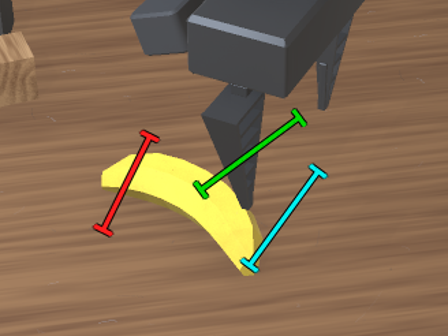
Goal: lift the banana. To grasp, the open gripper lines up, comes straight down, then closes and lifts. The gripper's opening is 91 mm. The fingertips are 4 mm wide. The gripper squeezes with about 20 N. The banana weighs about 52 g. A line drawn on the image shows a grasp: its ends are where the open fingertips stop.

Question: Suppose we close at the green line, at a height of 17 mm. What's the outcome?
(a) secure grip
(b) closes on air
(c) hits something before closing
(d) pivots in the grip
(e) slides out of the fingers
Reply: c
